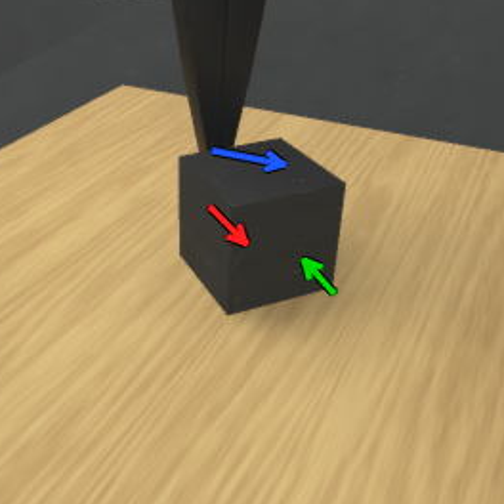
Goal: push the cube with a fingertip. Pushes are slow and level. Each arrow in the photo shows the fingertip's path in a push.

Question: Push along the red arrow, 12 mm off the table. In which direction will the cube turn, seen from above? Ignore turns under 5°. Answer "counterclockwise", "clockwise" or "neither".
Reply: neither
